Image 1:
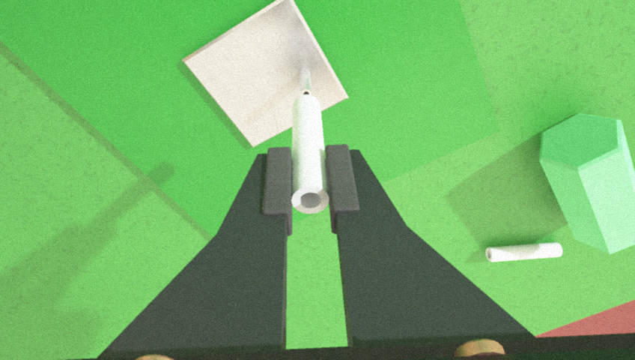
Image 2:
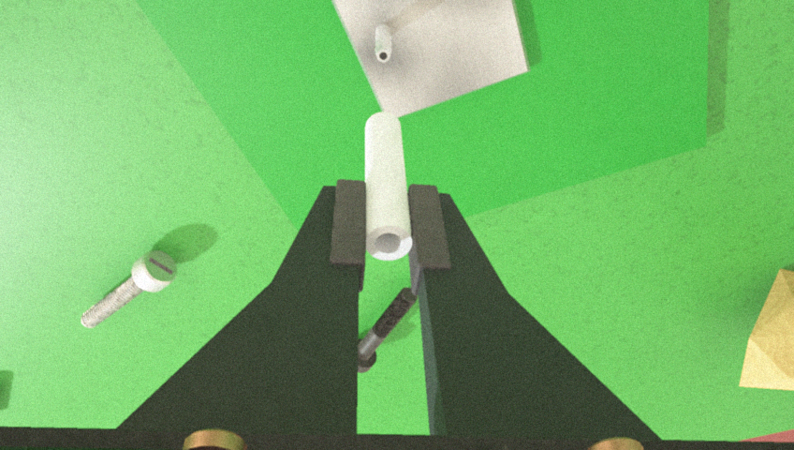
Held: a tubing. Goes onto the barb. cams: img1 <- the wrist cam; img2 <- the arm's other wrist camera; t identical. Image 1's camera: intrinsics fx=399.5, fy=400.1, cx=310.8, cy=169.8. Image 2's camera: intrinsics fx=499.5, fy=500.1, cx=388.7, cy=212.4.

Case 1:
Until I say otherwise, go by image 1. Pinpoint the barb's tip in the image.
[306, 94]
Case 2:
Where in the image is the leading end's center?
[306, 106]
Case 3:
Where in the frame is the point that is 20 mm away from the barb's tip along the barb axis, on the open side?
[309, 124]
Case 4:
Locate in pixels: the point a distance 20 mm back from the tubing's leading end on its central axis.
[308, 147]
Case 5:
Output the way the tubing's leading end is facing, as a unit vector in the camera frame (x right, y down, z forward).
[-0.03, -0.63, 0.77]
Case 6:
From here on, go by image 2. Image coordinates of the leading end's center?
[383, 127]
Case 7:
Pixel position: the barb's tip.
[383, 56]
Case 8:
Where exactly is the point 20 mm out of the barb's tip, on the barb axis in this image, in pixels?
[383, 93]
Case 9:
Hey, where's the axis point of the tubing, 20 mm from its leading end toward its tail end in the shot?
[385, 177]
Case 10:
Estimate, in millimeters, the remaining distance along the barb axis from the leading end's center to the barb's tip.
22.2 mm
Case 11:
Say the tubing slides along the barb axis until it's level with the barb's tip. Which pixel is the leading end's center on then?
[383, 83]
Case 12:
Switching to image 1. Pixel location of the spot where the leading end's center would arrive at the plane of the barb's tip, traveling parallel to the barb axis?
[303, 74]
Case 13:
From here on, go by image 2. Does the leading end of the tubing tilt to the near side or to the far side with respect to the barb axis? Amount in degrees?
far side, 1°
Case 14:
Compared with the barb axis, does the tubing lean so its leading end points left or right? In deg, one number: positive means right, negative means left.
-1
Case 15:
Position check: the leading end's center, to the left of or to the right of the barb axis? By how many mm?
0.0 mm
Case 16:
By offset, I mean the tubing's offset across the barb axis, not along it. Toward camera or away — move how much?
7.4 mm toward the camera.
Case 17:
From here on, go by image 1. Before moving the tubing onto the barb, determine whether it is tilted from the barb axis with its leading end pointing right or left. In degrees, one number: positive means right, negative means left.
1
